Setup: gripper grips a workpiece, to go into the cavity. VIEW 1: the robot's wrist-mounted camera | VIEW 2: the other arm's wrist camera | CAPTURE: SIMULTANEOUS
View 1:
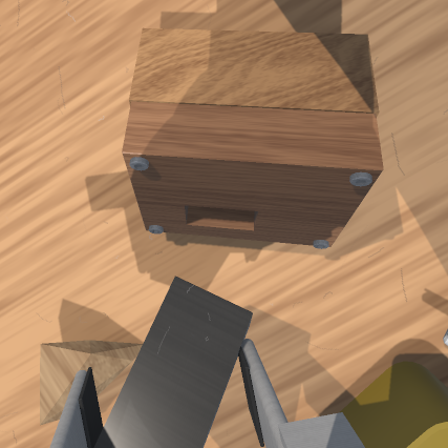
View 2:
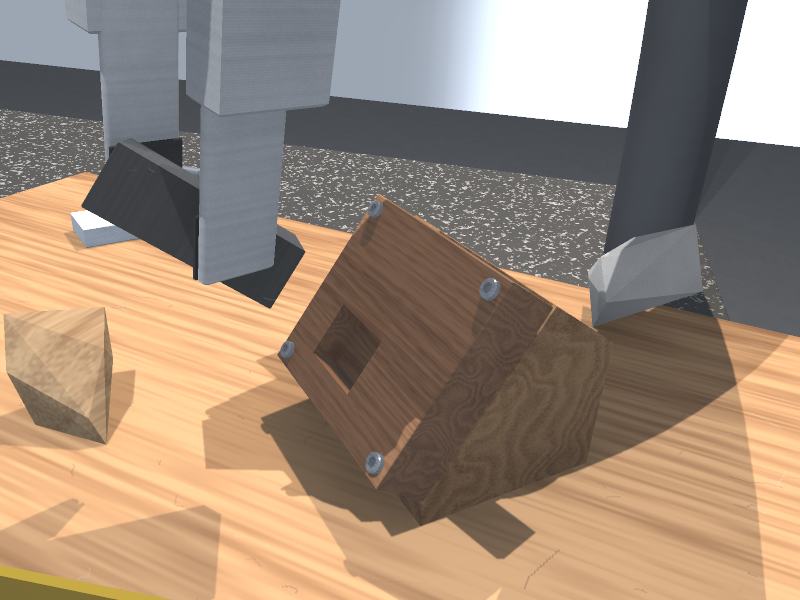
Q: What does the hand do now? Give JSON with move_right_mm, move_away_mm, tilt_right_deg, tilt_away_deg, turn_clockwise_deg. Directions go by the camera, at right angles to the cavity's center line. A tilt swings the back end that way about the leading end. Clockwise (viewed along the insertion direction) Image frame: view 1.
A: {"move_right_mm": 0.8, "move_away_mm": 15.3, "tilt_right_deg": 20, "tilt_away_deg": 0, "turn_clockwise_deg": 1}
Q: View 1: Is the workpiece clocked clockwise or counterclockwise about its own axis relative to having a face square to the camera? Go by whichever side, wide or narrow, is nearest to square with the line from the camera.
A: Counterclockwise
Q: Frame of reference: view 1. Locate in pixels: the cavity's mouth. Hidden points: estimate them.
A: (220, 218)
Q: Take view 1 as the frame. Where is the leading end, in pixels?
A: (213, 300)
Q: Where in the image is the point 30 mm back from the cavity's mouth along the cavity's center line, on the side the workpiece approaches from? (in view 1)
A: (216, 291)
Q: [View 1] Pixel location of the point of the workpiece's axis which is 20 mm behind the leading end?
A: (189, 356)
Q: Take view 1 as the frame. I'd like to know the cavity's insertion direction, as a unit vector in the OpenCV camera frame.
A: [0.13, -0.85, 0.52]
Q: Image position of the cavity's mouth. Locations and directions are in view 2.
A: (345, 347)
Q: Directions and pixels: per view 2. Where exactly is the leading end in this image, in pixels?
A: (284, 270)
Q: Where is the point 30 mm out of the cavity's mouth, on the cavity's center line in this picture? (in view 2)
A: (277, 318)
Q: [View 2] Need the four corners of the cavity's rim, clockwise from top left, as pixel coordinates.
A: (343, 304), (381, 341), (347, 394), (312, 352)
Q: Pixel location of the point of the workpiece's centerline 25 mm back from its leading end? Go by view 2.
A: (213, 230)
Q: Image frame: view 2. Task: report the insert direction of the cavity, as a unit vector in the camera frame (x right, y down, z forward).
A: [0.69, 0.35, 0.64]
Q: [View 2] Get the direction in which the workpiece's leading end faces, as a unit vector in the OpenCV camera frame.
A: [0.81, 0.48, 0.34]
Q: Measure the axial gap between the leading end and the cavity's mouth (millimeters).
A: 37
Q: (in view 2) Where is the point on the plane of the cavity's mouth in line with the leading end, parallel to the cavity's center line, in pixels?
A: (367, 310)
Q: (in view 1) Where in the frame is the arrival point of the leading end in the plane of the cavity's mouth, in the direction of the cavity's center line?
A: (219, 203)
